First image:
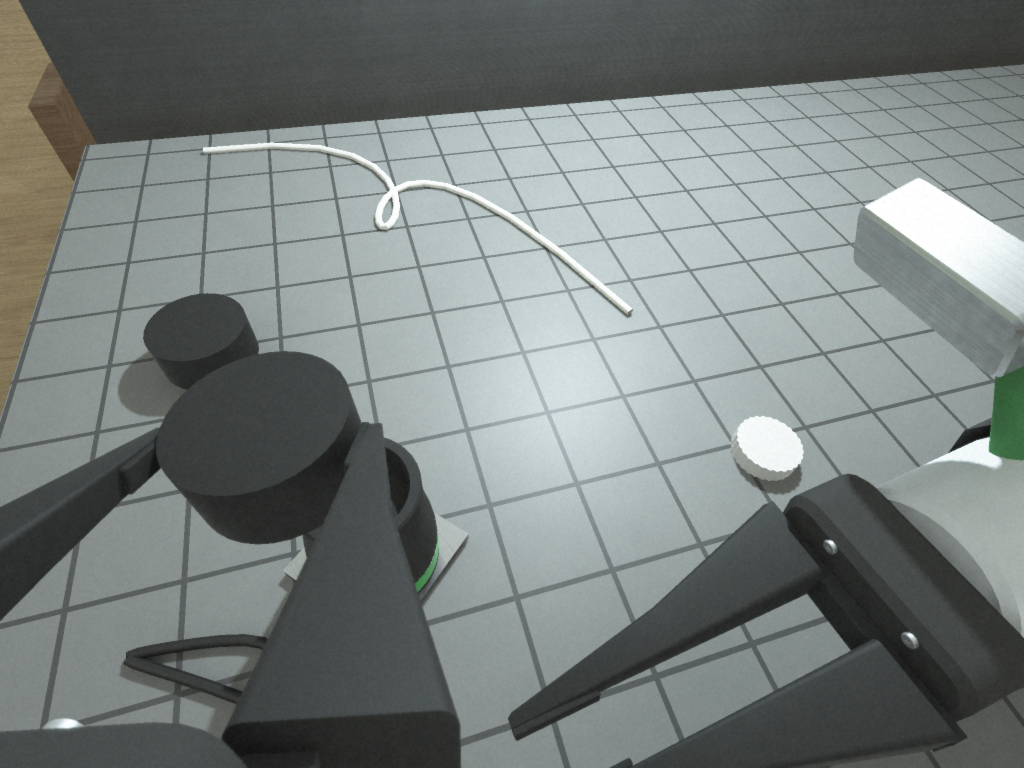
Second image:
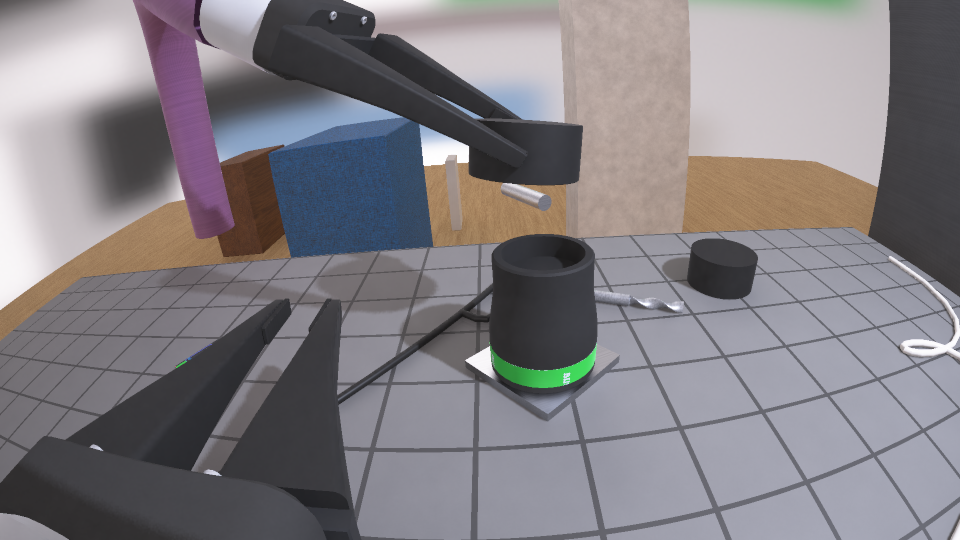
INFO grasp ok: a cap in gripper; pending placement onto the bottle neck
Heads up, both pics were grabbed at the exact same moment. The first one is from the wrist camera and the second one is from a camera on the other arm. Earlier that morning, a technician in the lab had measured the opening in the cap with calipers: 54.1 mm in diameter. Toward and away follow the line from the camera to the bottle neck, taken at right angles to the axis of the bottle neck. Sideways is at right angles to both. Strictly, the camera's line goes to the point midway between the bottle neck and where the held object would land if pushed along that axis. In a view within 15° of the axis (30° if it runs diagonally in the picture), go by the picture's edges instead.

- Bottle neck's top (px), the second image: [543, 251]
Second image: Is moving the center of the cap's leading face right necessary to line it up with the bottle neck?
Yes
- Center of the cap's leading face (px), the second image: [523, 175]
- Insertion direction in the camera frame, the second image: [0.07, 0.90, 0.43]
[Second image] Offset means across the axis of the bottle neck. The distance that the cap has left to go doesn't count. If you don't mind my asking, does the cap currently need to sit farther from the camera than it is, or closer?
closer
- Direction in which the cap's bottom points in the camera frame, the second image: [-0.03, 0.93, 0.37]
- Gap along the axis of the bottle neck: 35.8 mm
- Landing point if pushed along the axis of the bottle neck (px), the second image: [526, 238]
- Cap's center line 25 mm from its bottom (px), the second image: [526, 127]
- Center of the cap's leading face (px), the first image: [286, 467]
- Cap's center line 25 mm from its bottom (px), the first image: [259, 421]
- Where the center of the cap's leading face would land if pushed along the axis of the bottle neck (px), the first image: [309, 513]
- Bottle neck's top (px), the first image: [356, 487]
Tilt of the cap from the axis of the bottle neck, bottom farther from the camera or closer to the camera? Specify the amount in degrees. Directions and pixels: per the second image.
Closer, 4 degrees
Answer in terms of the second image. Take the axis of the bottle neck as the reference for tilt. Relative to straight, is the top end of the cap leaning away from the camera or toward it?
It leans 4 degrees away from the camera.
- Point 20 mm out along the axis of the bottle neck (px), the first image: [348, 462]
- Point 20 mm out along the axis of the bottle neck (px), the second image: [542, 214]
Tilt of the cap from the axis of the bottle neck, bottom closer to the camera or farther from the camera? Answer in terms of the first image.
Closer
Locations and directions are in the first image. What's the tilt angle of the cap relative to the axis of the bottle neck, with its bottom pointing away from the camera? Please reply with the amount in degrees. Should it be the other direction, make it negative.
-7
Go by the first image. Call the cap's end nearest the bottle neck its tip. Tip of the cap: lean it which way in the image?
Left
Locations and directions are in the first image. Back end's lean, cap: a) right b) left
b
